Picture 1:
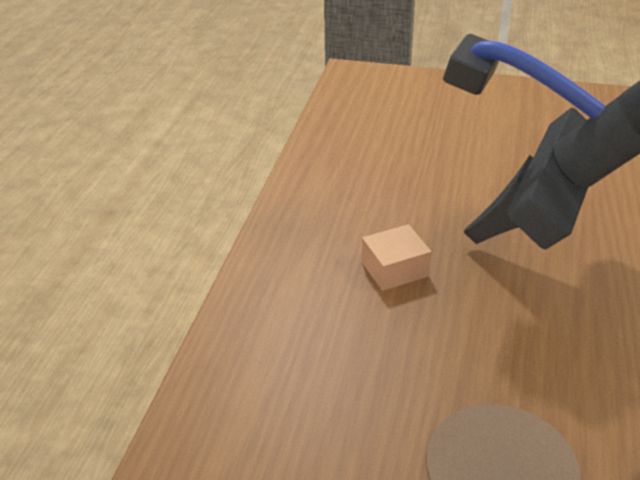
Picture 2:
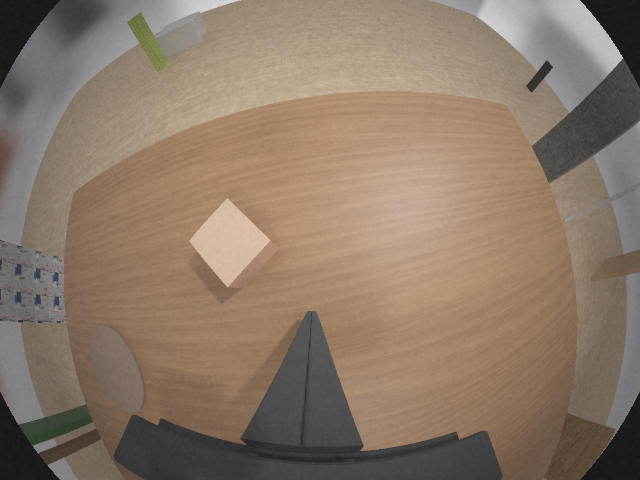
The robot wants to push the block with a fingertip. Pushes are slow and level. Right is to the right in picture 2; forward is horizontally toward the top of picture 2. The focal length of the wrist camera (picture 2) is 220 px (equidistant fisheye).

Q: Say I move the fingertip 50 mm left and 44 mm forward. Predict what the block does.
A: It slides along with almost no turn.

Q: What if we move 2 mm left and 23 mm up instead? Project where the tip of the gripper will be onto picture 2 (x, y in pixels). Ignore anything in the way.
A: [306, 324]

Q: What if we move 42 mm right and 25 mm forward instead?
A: [371, 282]
